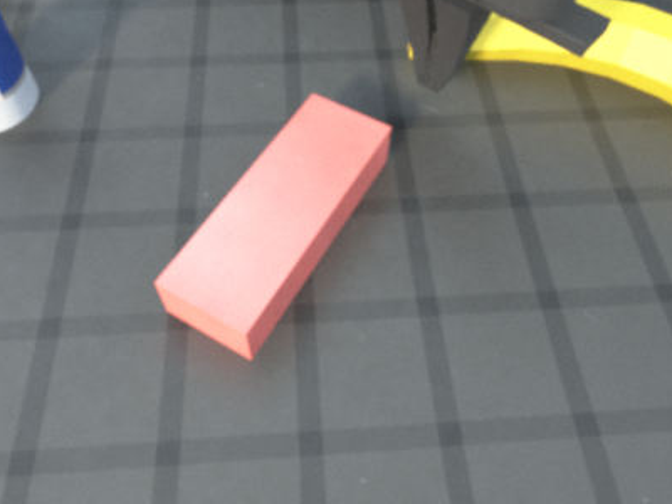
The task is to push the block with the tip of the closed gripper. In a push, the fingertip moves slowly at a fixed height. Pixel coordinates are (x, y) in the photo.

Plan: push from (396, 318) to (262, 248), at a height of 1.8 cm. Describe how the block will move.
It slides, and turns clockwise by about 20° (seen from above).
